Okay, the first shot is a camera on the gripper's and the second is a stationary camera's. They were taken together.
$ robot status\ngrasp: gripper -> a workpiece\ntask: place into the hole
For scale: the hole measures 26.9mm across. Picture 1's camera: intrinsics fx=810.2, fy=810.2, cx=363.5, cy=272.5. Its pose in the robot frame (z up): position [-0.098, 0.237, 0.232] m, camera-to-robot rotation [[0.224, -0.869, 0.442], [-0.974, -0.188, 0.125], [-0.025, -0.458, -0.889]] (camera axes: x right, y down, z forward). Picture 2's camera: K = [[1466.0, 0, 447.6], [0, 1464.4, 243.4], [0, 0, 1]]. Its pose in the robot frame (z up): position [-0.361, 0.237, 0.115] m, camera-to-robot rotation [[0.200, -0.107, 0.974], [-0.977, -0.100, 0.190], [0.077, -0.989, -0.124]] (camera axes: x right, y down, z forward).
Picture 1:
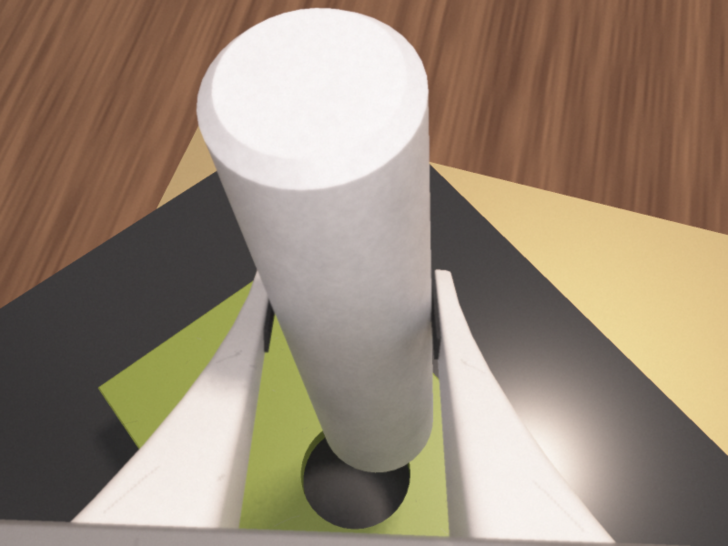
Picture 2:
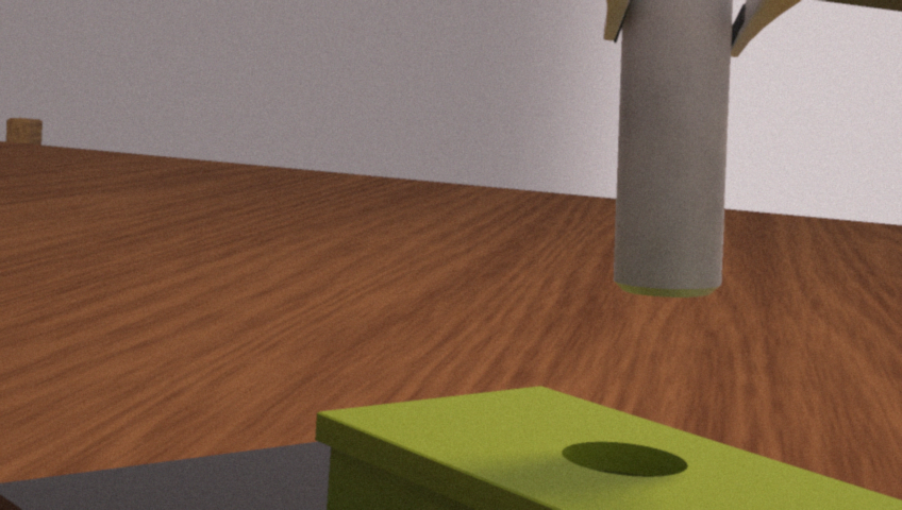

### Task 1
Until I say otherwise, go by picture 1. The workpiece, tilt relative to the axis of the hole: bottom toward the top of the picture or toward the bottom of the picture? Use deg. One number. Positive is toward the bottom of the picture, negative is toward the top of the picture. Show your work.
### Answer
Bottom at (378, 420)
50 mm back along its center line: (356, 316)
If it were straight, that would be at (374, 322)
The difference has a component of 6.5 px toward the top of the picture
At about 6.04 px/mm, that's 6.5 / 6.04 = 1.1 mm
Its back end leans asin(1.1 / 50) = 1° that way, so its bottom points toward the bottom of the picture
Answer: 1

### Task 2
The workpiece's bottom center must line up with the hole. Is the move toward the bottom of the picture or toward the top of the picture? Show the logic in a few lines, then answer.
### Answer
Bottom at (378, 420), hole at (355, 472)
Gap along the axis ≈ 36.4 mm
Pushed straight in, it lands at (379, 464)
Its miss has a component of 8.1 px toward the top of the picture
Scale that way ≈ 4.07 px/mm
Offset = 8.1 / 4.07 = 2.0 mm
Answer: down

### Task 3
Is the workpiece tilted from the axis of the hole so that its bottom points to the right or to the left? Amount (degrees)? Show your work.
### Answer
Bottom at (378, 420)
50 mm back along its center line: (356, 316)
If it were straight, that would be at (374, 322)
The difference has a component of 18.0 px to the left
At about 6.6 px/mm, that's 18.0 / 6.6 = 2.7 mm
Its back end leans asin(2.7 / 50) = 3° that way, so its bottom points to the right
Answer: right, 3 degrees
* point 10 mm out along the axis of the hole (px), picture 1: (354, 462)
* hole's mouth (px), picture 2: (624, 458)
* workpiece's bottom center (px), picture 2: (666, 291)
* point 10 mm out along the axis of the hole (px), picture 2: (628, 412)
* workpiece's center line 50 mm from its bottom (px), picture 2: (675, 53)
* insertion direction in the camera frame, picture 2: [-0.08, 0.99, 0.12]
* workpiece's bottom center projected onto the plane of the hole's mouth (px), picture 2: (650, 457)
